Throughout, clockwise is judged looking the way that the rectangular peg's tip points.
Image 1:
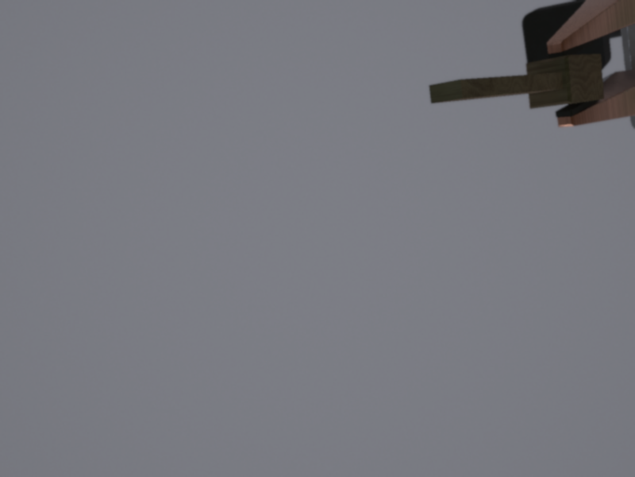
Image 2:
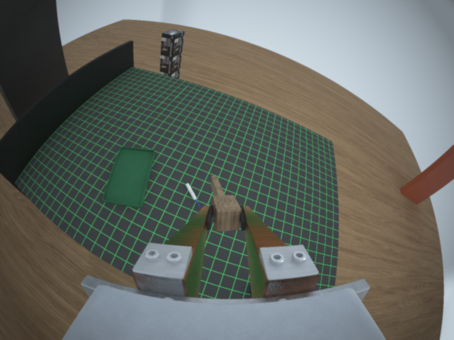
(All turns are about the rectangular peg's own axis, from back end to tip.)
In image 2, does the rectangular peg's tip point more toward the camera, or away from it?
away
